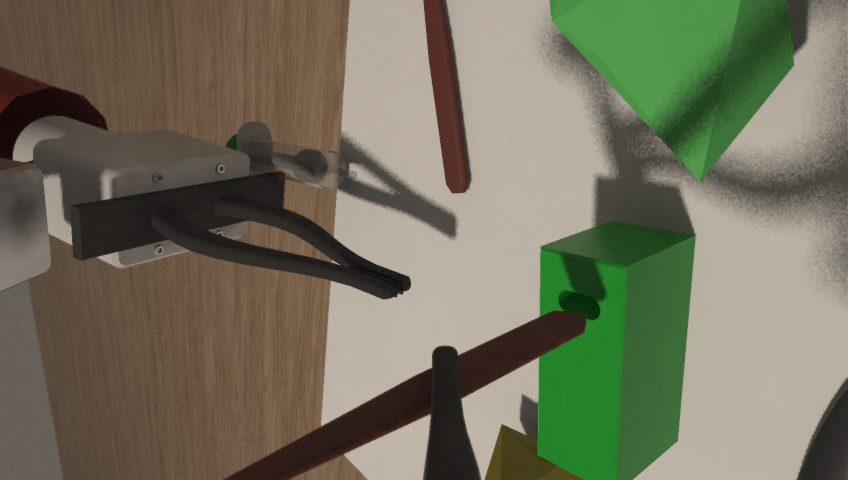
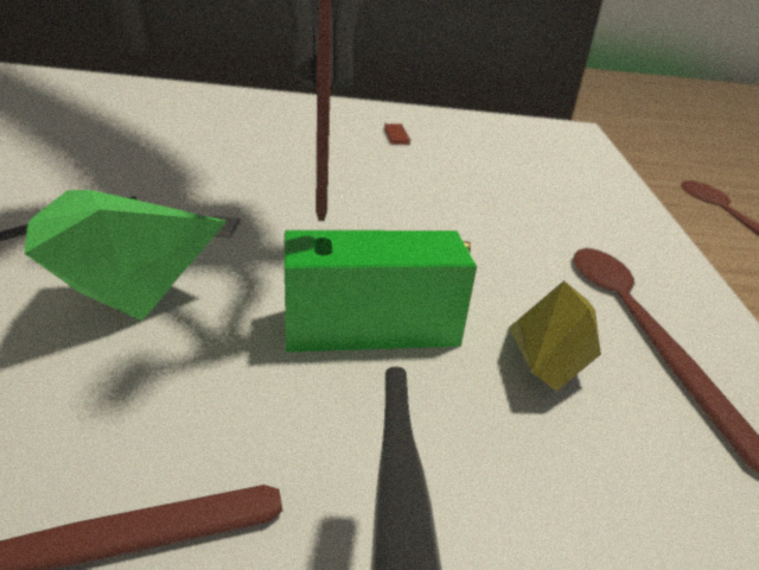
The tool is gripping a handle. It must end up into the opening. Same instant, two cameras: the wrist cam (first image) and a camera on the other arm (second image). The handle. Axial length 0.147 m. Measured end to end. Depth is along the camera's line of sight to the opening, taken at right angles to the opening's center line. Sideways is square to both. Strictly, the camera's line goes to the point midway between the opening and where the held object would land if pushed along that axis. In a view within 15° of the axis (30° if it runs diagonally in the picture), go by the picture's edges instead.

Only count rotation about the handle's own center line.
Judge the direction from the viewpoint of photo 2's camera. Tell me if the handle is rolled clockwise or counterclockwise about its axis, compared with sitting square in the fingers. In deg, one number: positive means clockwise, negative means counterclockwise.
0
